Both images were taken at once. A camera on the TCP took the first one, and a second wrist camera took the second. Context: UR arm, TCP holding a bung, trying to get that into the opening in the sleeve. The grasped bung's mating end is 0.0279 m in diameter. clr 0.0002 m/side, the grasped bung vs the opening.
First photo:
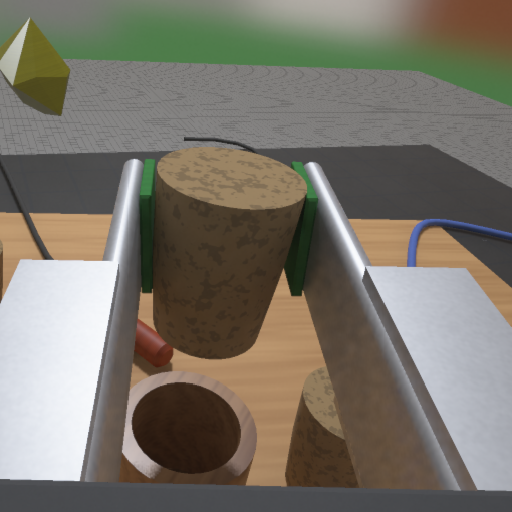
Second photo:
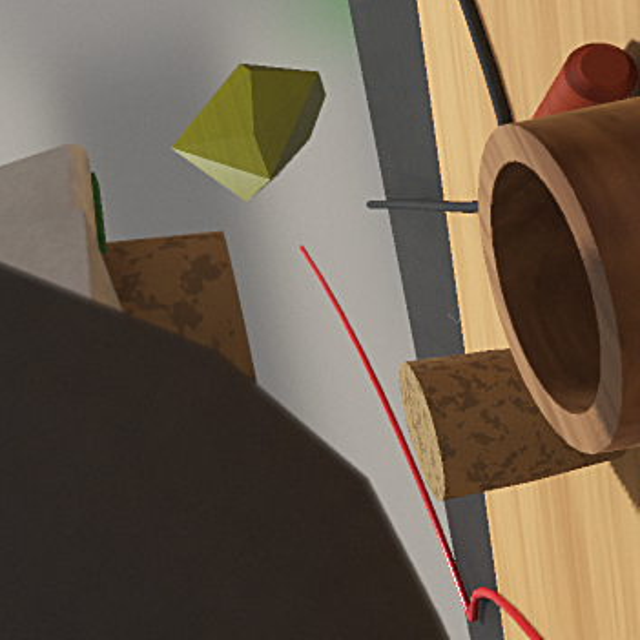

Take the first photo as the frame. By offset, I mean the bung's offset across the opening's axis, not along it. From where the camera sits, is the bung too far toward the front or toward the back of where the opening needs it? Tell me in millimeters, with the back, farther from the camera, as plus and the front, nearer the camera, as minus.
+1.2 mm
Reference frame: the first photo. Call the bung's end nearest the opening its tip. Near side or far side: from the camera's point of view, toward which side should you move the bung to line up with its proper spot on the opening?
Near side
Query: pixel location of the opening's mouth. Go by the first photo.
(186, 424)
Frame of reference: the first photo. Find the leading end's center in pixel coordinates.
(205, 322)
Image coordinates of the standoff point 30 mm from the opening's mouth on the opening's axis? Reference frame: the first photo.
(202, 334)
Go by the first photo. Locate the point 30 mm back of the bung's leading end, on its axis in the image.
(226, 206)
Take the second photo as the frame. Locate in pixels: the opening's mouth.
(539, 285)
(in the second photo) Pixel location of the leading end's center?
(243, 333)
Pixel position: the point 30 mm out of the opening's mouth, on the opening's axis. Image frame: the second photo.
(269, 336)
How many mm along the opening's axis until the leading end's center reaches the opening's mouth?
32.7 mm
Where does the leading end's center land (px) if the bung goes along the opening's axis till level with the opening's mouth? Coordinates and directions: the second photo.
(535, 278)
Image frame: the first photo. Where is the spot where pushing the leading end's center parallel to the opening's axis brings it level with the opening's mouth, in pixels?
(187, 420)
